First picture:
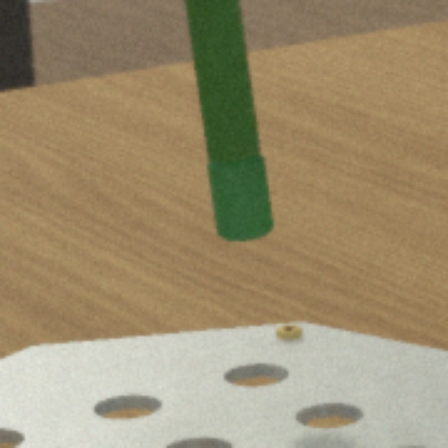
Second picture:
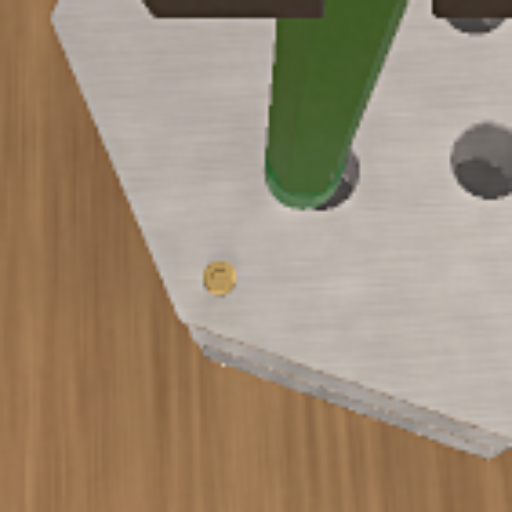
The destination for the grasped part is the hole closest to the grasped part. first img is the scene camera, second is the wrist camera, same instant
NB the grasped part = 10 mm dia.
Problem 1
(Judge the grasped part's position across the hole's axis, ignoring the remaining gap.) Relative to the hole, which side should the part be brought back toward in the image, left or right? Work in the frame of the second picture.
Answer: Right

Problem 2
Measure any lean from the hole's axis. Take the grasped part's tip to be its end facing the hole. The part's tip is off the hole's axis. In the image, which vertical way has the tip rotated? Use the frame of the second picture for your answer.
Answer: Up

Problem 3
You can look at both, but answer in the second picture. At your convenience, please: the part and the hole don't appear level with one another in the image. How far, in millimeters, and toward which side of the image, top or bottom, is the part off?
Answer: Toward the bottom, 5.4 mm

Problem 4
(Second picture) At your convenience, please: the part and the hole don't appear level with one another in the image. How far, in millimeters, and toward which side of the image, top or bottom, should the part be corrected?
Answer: Toward the top, 5.4 mm

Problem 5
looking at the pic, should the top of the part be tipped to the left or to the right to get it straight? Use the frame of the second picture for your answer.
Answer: left
